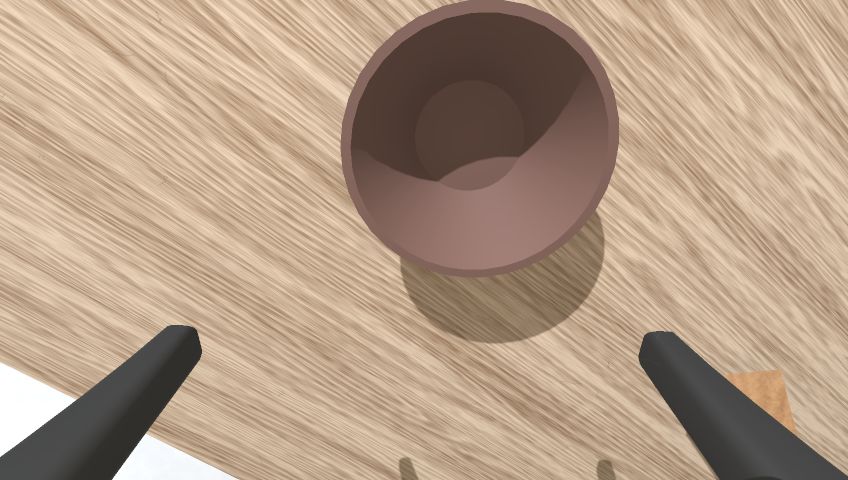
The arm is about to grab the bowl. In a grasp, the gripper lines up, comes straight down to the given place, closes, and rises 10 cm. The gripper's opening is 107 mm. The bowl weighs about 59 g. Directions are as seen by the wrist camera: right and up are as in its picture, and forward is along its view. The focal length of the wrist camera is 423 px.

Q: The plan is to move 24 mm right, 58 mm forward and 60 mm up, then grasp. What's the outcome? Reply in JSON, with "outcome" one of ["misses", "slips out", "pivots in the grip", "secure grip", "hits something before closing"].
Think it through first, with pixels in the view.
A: Open fingertips: (343, 147) and (624, 151)
Their height above the table: 21 mm
Way in: clear.
The fingers overlap it by 16 mm from their tips.
Width at the pads: 94 mm
Once gripped, the pads press on it head-on.
Weight: about 59 g
Center of mass: (472, 144), 3 mm horizontally from the middle of where it's gripped
The pads can hold that.
Answer: {"outcome": "secure grip"}

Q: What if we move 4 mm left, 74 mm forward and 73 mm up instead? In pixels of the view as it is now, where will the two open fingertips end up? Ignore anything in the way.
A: (283, 123) and (540, 127)
